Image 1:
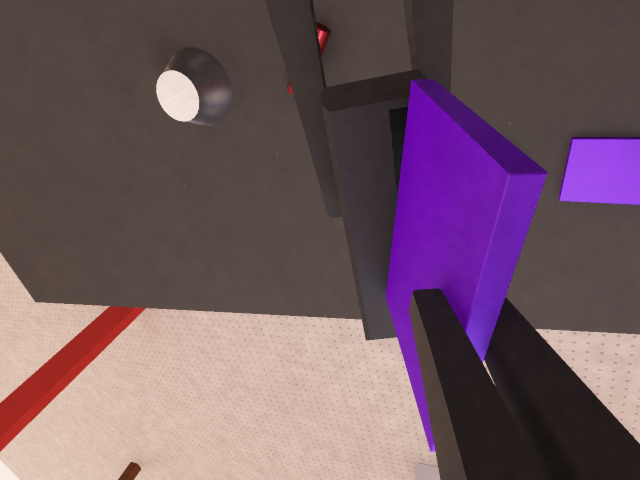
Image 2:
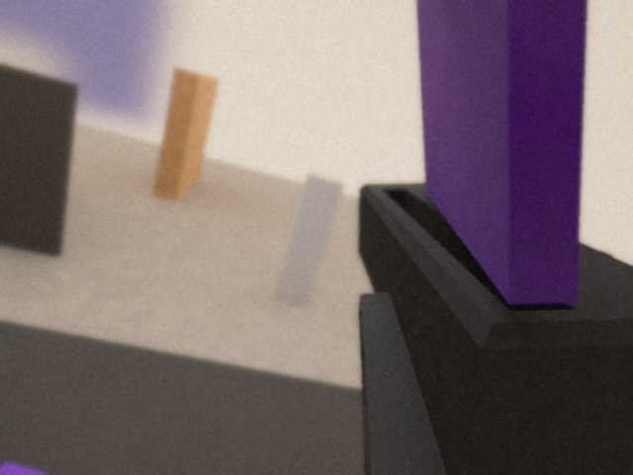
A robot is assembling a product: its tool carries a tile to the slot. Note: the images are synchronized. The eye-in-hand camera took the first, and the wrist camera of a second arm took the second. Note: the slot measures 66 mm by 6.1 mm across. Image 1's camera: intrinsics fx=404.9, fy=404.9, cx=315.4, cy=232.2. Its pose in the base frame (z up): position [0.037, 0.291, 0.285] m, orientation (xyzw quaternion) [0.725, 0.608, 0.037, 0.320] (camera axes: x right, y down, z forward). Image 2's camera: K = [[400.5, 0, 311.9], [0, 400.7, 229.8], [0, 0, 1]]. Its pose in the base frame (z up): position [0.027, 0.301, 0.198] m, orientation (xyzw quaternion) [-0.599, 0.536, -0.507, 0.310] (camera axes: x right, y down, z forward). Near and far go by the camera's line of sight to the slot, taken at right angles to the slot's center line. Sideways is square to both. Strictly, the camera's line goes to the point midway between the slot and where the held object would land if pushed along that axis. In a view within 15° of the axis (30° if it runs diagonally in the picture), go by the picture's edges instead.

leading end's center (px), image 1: [405, 205]
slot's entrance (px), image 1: [412, 225]
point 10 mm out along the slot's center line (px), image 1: [418, 244]
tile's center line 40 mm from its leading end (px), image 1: [457, 315]
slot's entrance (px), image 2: [435, 222]
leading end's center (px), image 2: [462, 219]
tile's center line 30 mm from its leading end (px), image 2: [456, 9]
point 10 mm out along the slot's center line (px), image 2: [439, 165]
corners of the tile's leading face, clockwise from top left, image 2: [425, 191], [447, 190], [577, 303], [508, 305]
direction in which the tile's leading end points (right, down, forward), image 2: [0.11, 0.97, 0.22]
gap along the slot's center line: 2 mm
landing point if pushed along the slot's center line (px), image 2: [461, 234]
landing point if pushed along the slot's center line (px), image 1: [404, 201]
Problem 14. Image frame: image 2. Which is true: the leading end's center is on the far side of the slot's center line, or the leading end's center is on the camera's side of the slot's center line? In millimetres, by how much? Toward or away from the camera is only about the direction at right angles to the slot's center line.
camera's side, 7 mm
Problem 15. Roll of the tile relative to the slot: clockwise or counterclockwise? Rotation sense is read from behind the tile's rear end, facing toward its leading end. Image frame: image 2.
clockwise
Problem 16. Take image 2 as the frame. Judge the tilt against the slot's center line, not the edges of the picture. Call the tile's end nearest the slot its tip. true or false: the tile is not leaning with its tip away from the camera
true
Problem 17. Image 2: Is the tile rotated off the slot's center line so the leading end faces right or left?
right
